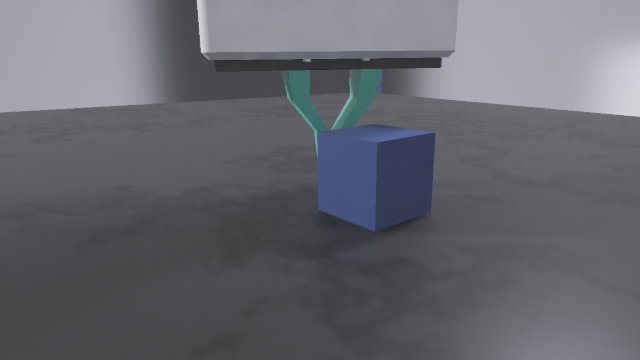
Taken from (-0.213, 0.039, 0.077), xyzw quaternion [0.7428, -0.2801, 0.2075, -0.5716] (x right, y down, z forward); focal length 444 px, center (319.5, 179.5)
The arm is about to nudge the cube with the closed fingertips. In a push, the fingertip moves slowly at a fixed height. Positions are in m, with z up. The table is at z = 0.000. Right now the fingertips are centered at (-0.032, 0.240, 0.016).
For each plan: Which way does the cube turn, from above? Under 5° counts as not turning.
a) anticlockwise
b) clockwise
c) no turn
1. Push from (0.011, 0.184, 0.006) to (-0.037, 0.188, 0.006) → c
